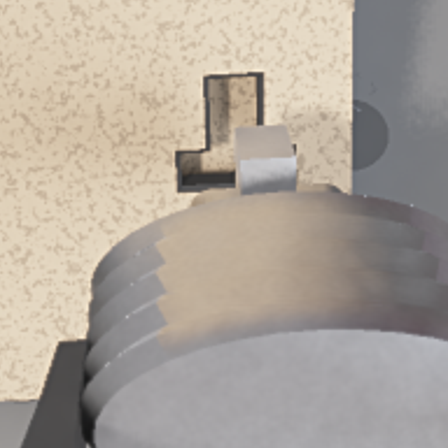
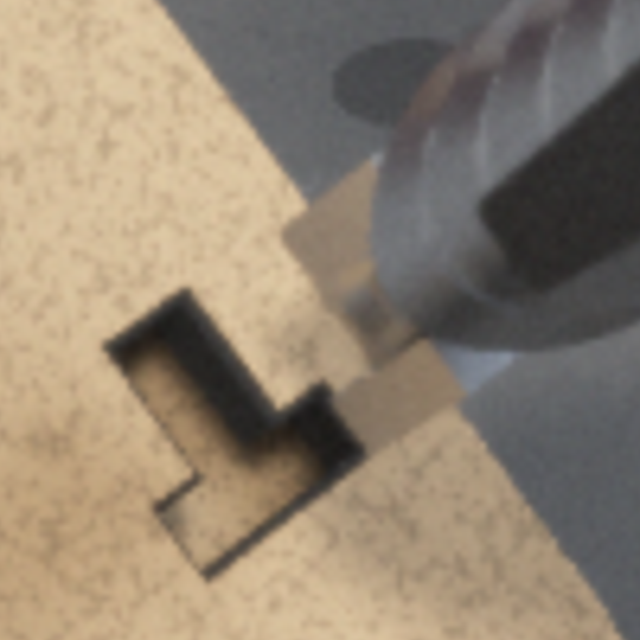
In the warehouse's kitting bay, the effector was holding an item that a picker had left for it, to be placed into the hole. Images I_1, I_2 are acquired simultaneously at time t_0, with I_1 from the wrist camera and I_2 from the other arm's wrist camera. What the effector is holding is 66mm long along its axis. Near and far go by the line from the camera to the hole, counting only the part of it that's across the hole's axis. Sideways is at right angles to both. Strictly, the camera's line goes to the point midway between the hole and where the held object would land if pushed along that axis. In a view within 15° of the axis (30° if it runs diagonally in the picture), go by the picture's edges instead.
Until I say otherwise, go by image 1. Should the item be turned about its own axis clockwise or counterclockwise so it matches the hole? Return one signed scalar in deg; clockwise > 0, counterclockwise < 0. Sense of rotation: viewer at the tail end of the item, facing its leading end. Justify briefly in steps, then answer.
Across its leading end, its midline runs from [203, 184] to [317, 178]
Matched to the hole, that would run from [203, 184] to [317, 178]
So it's rolled about 0°
=> 0
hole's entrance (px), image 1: [235, 132]
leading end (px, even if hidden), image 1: [260, 181]
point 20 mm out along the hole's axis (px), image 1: [243, 176]
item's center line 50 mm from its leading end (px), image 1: [299, 348]
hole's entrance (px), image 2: [218, 416]
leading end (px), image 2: [376, 305]
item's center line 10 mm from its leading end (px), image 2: [445, 256]
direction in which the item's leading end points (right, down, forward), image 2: [-0.47, 0.26, 0.84]
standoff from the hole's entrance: 21.9 mm
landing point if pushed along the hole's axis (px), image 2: [239, 402]
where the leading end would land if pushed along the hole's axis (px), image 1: [249, 132]
